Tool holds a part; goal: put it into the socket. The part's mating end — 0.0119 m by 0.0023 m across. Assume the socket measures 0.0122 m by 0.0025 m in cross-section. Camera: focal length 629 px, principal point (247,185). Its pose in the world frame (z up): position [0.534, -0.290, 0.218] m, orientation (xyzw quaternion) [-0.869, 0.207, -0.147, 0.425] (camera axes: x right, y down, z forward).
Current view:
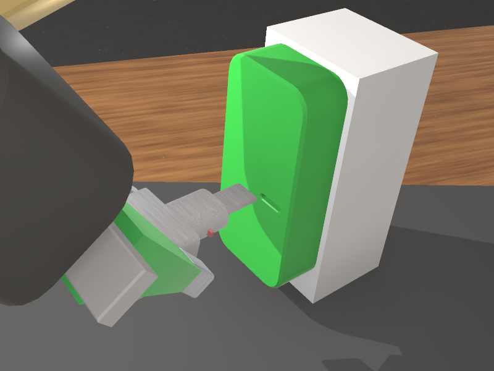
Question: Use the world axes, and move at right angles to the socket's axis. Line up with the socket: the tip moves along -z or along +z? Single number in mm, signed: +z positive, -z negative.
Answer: -3
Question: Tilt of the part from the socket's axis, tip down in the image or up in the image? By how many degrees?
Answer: 2 deg up
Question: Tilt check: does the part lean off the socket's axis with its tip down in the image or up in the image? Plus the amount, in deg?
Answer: 2 deg up
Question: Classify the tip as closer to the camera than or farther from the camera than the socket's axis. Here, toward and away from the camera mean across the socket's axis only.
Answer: Farther
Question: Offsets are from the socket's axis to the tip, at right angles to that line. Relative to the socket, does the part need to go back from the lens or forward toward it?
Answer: Forward toward the lens, 4 mm.
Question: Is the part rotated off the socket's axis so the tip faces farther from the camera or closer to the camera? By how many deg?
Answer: 9 deg farther
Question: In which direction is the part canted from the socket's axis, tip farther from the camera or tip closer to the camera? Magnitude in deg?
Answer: 9 deg farther
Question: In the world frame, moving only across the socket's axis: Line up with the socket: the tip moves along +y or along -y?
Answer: -y
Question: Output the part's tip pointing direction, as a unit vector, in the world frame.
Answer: [0.96, 0.28, -0.08]
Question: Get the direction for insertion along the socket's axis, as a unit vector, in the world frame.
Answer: [0.99, 0.16, 0.00]
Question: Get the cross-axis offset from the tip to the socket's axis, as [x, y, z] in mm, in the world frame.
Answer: [1.3, -8.0, -2.8]
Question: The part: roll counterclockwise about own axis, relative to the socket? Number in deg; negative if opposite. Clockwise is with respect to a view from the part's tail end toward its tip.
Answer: -6
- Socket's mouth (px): (270,203)
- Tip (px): (247,192)
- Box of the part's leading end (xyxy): [237, 182, 257, 201]
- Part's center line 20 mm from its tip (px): (212,208)
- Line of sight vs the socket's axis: 57 deg
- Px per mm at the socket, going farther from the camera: 1.3
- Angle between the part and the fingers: 45 deg
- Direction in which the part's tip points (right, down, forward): [0.69, -0.31, 0.65]
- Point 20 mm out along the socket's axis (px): (231,219)
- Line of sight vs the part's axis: 49 deg
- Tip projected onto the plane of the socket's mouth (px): (258,187)
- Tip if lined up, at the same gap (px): (259,207)
